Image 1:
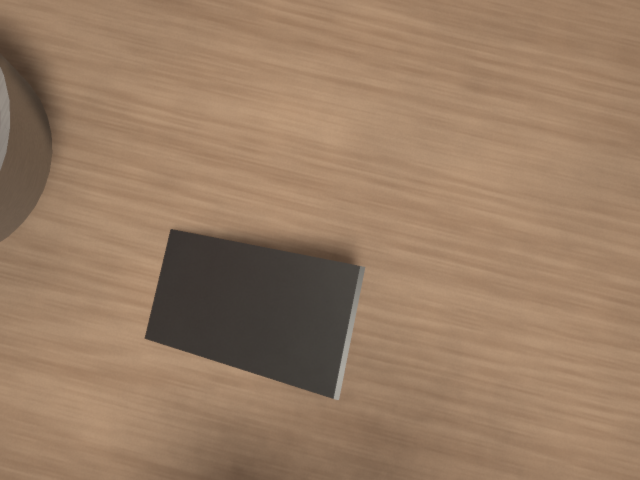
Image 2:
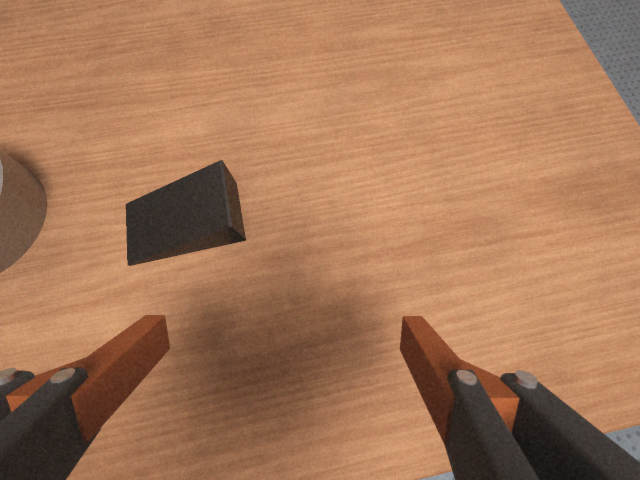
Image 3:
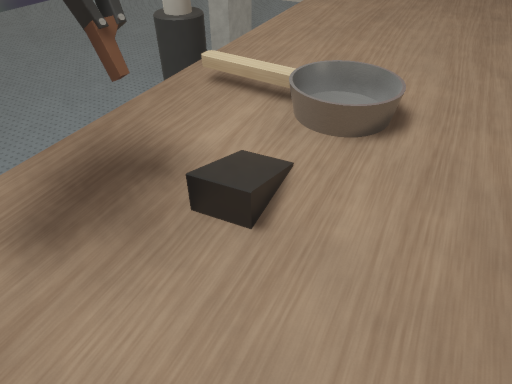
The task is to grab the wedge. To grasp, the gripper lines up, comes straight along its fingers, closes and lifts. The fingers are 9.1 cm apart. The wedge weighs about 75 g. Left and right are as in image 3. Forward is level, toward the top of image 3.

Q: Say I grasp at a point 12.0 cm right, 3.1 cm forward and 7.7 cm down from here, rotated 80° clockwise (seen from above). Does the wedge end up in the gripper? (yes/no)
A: yes
